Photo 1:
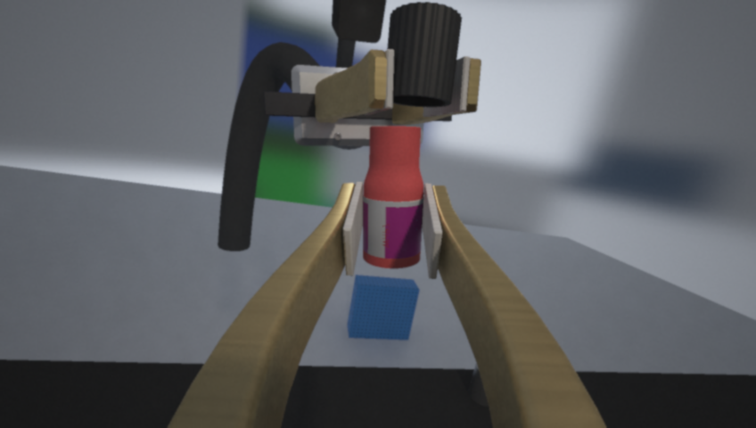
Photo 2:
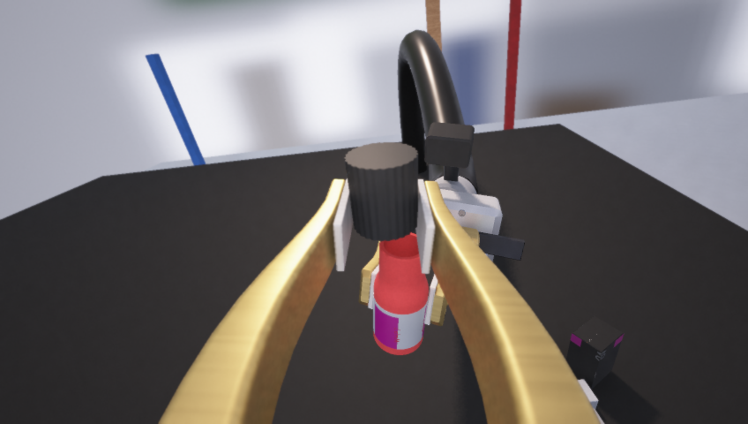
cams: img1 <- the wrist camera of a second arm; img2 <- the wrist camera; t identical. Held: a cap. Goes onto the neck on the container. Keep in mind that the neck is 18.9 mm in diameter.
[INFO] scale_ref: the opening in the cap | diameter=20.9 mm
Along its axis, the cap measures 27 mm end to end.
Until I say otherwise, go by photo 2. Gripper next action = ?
Swing the cap's rear end 5 deg to the right, pivoting on its leading end. Shift the cap 7.2 mm to the right and 1.8 mm nearer to the camera. Then push it straight on.
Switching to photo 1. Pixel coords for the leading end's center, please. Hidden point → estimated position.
[416, 101]
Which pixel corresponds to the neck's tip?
[395, 126]
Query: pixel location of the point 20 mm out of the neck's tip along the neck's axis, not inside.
[396, 67]
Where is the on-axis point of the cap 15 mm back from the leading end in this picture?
[421, 56]
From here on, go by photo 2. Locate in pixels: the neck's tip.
[403, 244]
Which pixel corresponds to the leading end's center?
[385, 221]
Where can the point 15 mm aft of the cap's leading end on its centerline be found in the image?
[383, 186]
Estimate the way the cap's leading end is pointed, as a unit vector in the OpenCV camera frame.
[0.08, 0.85, 0.52]
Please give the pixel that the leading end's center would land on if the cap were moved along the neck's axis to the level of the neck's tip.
[385, 241]
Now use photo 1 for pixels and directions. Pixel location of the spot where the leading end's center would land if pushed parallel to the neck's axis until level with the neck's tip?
[415, 127]
